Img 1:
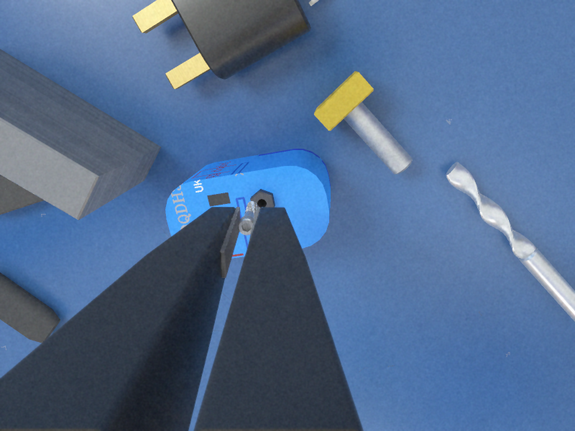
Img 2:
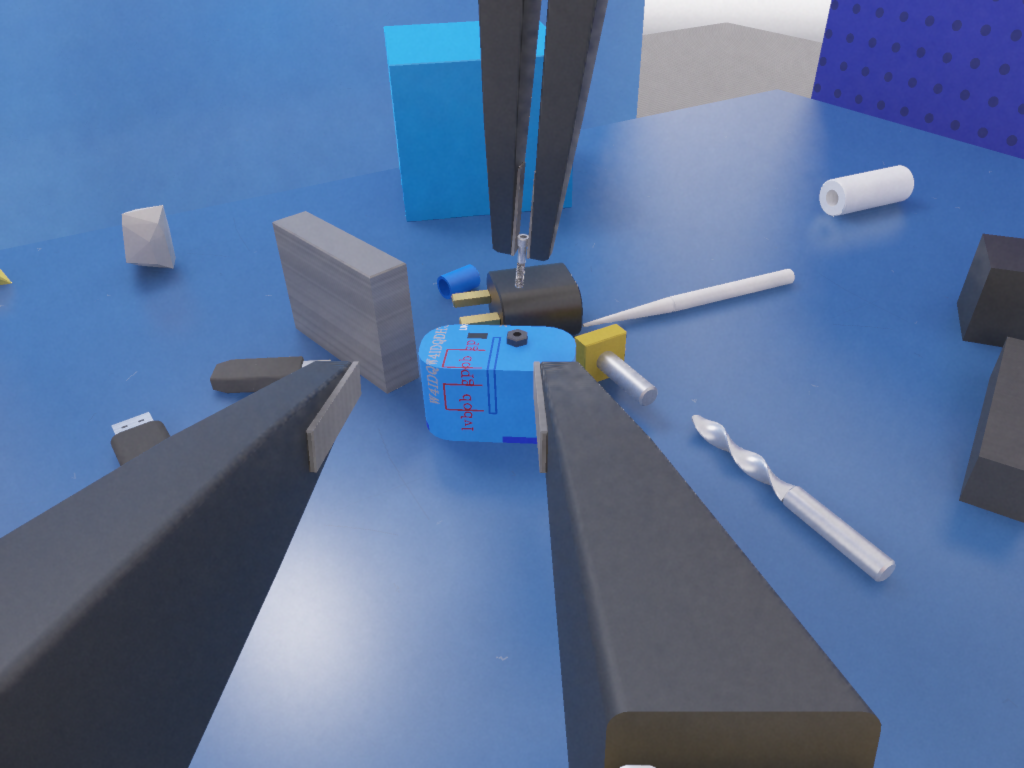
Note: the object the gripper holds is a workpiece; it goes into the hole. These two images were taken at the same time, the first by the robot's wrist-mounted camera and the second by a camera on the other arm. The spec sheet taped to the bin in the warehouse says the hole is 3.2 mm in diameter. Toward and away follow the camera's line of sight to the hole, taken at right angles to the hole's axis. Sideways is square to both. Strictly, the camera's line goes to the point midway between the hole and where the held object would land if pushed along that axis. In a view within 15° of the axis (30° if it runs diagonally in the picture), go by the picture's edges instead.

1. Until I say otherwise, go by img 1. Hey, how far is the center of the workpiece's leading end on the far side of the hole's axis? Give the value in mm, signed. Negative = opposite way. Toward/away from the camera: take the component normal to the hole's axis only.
-3.9

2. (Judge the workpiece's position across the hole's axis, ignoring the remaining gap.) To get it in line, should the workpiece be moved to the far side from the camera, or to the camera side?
To the far side from the camera, 3.9 mm.

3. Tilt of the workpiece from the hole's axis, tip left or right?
Left

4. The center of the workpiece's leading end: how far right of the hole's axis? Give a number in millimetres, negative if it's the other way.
-2.4

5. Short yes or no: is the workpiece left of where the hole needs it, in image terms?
Yes
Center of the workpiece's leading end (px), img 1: (252, 205)
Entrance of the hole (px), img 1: (261, 203)
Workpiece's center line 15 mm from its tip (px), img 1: (248, 221)
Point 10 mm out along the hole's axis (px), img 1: (257, 212)
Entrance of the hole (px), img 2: (517, 334)
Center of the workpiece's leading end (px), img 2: (519, 286)
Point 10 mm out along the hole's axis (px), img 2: (516, 310)
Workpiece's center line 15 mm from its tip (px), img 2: (522, 249)
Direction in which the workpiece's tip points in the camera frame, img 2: [-0.07, 0.79, 0.61]
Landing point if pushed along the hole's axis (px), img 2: (519, 327)
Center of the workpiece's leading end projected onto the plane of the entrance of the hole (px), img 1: (261, 190)

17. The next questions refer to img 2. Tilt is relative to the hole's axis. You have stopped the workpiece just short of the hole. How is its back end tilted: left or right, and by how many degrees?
Right, 5°

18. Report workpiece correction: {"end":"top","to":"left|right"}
{"end":"top","to":"left"}

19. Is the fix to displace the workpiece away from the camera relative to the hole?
No

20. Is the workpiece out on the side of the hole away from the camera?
Yes
